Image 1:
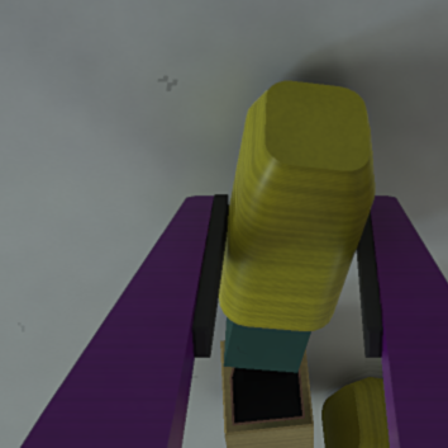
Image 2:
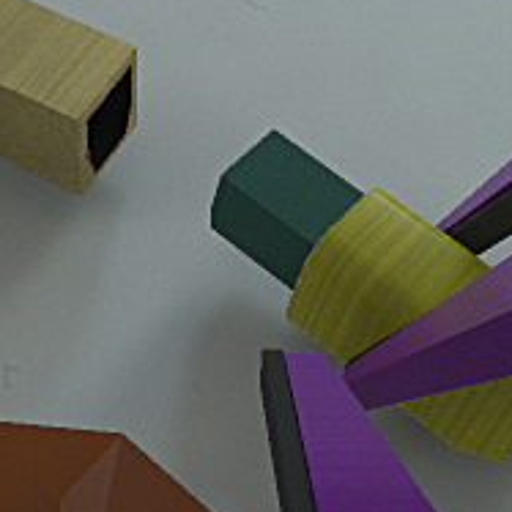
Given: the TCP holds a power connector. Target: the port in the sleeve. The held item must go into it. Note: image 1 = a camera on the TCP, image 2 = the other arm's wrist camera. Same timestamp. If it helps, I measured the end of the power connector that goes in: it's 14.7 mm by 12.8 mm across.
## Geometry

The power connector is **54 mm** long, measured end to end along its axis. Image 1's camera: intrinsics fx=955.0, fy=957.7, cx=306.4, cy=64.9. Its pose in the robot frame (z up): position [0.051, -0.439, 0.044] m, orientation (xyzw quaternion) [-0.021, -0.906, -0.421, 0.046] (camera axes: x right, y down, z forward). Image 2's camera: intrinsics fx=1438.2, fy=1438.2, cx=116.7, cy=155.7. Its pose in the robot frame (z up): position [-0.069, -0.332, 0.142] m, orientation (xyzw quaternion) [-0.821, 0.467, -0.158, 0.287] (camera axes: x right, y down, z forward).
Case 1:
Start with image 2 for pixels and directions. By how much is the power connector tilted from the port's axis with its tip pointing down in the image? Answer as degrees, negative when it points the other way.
-12
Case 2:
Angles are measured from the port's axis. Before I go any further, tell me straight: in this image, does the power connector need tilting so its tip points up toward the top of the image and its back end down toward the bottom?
No
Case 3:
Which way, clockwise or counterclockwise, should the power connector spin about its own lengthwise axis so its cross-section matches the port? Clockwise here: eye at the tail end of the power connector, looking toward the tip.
counterclockwise
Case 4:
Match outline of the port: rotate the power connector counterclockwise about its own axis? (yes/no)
yes
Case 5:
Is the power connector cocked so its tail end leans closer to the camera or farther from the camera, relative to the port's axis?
closer
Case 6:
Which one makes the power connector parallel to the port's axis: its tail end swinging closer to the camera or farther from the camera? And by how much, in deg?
2° farther
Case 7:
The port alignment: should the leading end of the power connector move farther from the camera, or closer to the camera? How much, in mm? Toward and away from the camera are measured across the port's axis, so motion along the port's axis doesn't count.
0 mm
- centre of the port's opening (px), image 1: [265, 381]
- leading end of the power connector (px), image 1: [261, 331]
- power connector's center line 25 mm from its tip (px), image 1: [283, 248]
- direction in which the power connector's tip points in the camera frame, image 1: [-0.17, 0.72, 0.67]
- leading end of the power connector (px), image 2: [237, 181]
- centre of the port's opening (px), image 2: [110, 123]
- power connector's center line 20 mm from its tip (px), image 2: [344, 261]
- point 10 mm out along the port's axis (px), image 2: [166, 149]
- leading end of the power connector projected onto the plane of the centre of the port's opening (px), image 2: [110, 123]
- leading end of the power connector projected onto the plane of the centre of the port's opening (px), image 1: [265, 381]
